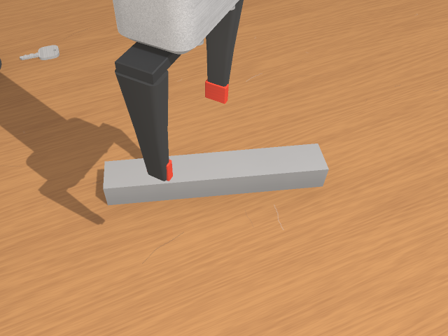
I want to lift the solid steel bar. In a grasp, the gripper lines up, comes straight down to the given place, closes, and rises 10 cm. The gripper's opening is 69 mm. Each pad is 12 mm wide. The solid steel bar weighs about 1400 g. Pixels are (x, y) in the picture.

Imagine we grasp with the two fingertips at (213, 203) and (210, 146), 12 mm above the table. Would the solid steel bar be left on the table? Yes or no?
No
